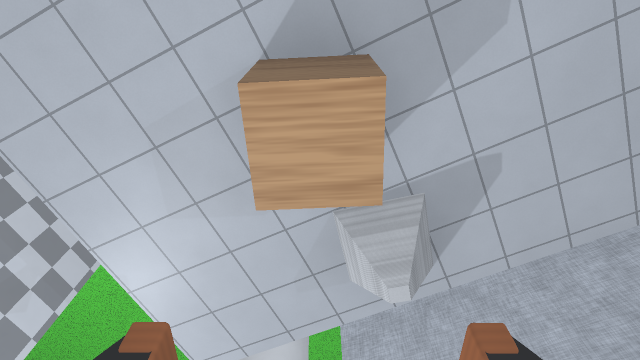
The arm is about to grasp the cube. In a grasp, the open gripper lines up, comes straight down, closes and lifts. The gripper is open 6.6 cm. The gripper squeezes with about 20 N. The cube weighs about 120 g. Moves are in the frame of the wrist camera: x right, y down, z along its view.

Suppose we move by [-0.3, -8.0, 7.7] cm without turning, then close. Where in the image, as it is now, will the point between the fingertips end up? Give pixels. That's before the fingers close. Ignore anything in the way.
[312, 82]

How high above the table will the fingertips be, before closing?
3.9 cm

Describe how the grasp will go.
It's held firmly, and lifts cleanly.

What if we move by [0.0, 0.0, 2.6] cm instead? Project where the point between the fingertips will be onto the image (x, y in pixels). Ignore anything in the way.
[319, 303]

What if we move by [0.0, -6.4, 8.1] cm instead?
[319, 120]
